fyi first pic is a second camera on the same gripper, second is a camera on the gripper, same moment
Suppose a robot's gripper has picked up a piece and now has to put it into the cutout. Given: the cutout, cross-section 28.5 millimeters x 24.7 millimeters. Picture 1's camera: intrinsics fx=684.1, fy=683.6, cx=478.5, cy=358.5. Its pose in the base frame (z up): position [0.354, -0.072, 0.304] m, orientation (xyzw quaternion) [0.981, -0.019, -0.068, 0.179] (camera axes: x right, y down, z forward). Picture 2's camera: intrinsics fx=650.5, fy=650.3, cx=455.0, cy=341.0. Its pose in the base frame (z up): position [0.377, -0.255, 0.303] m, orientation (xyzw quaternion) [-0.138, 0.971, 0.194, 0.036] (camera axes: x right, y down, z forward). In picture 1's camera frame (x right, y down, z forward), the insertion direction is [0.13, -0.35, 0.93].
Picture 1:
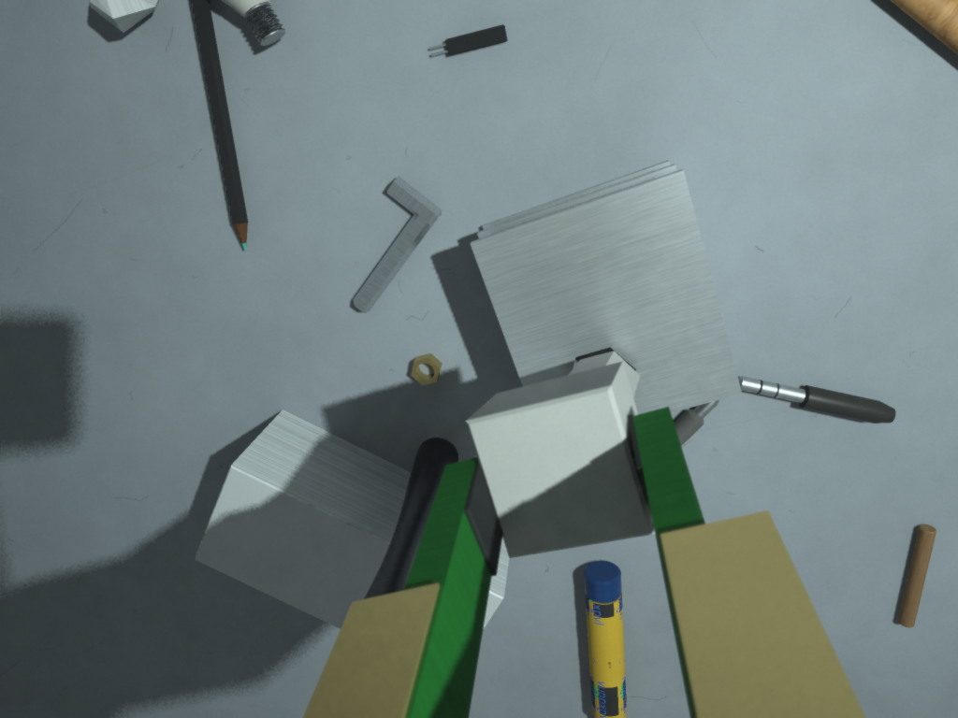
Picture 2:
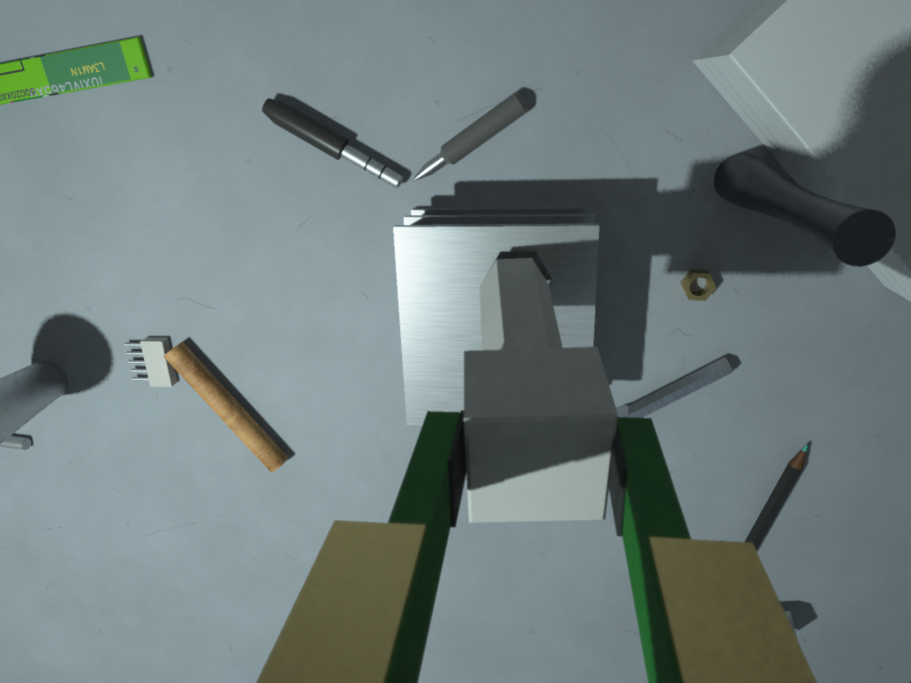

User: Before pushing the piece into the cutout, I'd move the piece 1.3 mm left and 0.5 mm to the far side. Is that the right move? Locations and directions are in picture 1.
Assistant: Not yet. Tilt the piece's back end 8 deg right and 11 deg to the far side, pivoting on its tip. Then make that move, and slide it straight in.
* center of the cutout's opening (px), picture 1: [601, 379]
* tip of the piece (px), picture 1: [605, 384]
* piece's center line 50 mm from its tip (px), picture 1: [587, 417]
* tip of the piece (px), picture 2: [514, 285]
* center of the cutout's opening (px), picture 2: [518, 280]
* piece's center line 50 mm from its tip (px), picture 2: [523, 356]
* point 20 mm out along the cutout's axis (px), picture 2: [516, 294]
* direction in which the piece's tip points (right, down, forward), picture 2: [0.01, -0.55, 0.83]
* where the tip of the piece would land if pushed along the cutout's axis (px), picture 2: [514, 280]
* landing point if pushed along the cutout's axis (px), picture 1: [604, 377]
